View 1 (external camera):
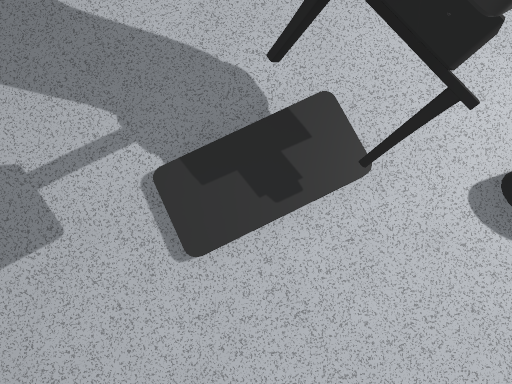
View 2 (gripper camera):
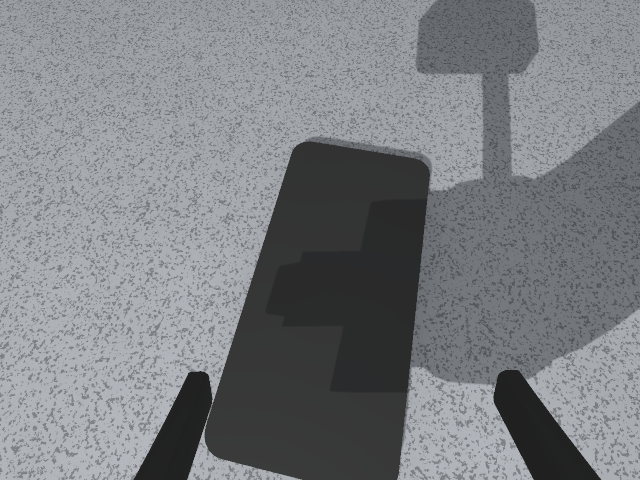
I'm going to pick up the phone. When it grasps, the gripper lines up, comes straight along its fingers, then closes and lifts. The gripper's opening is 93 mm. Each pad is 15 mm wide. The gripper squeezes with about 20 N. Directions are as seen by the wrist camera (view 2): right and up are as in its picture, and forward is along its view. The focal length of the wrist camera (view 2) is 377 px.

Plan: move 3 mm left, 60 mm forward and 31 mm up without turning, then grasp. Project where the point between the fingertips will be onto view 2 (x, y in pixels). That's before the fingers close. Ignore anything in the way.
[335, 273]

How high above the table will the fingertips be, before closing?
10 mm

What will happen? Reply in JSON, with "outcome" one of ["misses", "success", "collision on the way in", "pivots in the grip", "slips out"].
{"outcome": "success"}
